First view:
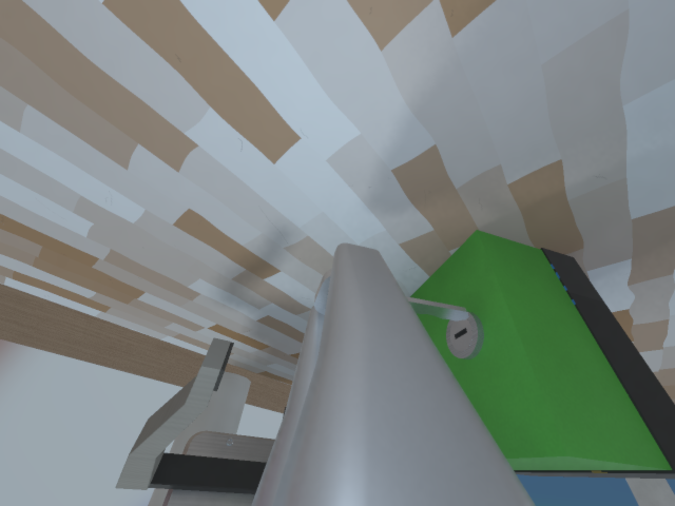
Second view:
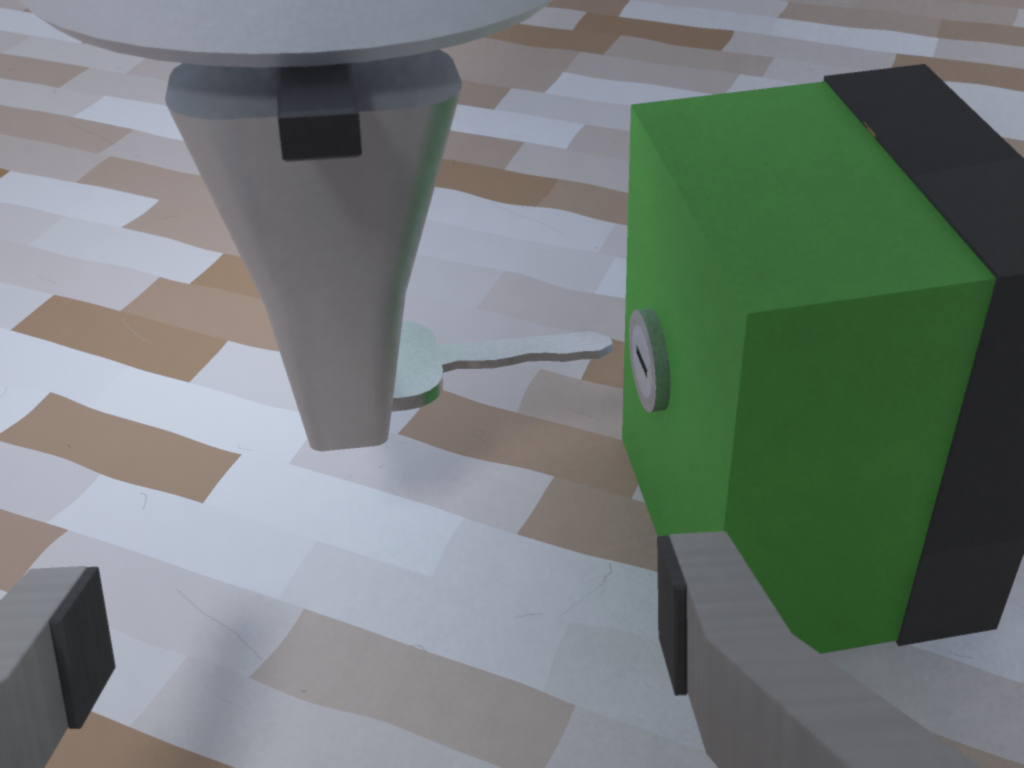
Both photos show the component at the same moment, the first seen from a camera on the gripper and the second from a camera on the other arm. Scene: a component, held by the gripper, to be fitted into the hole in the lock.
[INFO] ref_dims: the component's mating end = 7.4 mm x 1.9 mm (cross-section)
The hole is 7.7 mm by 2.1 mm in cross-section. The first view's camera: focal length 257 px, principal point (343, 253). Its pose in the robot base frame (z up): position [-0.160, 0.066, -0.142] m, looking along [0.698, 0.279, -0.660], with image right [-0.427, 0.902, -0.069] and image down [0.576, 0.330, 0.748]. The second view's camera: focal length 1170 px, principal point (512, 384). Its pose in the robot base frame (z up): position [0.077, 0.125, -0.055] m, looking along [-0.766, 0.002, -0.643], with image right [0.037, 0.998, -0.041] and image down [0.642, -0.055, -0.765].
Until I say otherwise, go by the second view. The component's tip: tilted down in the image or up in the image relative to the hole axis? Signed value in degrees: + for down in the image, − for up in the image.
3
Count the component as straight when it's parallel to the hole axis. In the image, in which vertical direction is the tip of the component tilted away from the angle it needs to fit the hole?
Down
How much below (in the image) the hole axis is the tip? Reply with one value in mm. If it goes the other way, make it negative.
-3.9
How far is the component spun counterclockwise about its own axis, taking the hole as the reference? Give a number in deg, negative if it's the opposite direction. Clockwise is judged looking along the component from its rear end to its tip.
5
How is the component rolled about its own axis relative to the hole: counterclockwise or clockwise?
Counterclockwise
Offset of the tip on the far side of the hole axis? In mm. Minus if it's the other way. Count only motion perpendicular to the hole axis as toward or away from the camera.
8.9
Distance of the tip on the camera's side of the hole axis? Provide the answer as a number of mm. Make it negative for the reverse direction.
-8.9
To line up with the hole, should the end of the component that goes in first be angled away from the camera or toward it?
toward
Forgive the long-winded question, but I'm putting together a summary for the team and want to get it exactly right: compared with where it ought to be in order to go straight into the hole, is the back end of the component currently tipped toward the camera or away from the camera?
Toward
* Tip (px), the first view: (466, 316)
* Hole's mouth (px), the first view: (460, 333)
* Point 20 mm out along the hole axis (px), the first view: (416, 323)
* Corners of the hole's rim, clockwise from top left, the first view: (454, 334), (466, 327), (467, 332), (455, 339)
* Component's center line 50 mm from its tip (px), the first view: (342, 293)
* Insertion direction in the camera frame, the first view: [0.95, 0.25, 0.18]
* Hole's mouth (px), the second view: (641, 361)
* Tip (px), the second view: (611, 344)
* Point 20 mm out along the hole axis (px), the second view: (534, 376)
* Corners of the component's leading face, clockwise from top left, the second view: (609, 337), (612, 343), (612, 351), (609, 345)
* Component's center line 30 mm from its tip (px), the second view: (453, 358)
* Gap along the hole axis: 3.5 mm
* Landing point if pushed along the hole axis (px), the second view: (628, 341)
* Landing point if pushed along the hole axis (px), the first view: (474, 317)
